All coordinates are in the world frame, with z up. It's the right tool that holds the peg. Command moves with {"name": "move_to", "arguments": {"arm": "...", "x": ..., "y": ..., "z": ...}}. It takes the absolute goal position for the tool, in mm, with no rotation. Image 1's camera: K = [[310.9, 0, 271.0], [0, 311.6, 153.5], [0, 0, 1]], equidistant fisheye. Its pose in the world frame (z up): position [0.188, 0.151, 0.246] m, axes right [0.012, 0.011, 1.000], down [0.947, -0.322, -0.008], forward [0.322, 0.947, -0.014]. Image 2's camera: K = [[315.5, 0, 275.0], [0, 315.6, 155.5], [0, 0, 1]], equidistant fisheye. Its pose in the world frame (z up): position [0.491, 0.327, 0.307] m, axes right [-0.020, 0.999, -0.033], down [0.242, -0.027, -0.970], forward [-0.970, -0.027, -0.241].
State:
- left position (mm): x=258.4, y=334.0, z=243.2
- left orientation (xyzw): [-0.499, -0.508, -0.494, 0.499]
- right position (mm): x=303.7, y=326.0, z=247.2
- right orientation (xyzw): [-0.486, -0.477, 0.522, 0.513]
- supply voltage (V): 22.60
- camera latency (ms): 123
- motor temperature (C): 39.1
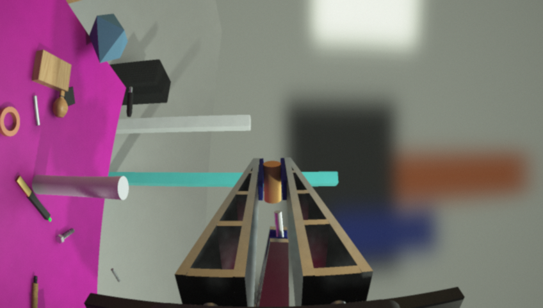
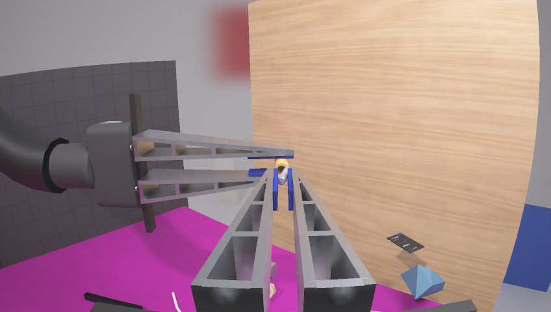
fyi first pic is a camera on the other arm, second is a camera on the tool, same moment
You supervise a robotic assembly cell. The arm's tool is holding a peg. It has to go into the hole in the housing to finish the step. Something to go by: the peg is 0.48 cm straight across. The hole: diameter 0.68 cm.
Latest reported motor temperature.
39.1 C
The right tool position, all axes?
x=303.7, y=326.0, z=247.2
